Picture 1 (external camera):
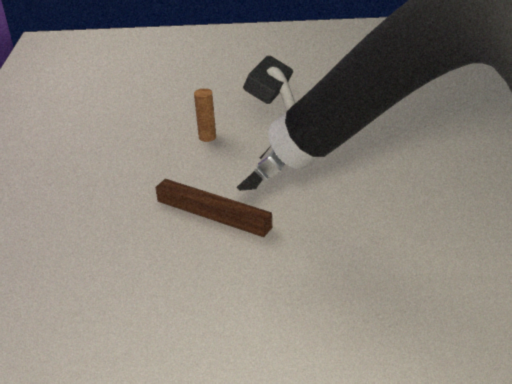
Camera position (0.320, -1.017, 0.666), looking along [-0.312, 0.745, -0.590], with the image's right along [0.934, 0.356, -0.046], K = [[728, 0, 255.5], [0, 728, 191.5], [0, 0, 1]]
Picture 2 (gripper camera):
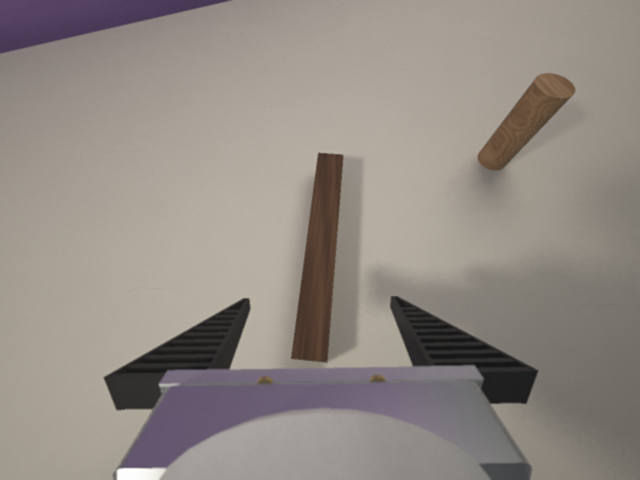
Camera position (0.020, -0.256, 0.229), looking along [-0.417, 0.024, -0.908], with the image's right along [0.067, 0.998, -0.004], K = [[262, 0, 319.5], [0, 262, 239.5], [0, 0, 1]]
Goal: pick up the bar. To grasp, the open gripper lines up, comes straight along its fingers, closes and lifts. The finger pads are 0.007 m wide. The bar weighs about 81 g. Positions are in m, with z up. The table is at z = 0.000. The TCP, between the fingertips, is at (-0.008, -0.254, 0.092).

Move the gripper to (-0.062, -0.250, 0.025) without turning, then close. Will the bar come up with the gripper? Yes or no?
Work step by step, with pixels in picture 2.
Open fingertips: (277, 252) and (364, 251)
Their height above the table: 0.025 m
Way in: clear.
The fingers overlap it by 0.007 m from their tips.
Width at the pads: 0.026 m
Once gripped, the pads press on it about 5° from head-on.
Weight: about 81 g
Center of mass: (321, 245)
The pads can hold that.
Answer: Yes

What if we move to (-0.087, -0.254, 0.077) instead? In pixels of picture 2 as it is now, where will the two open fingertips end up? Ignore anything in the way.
(260, 193) and (365, 191)

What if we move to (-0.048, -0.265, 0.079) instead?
(240, 244) and (356, 242)
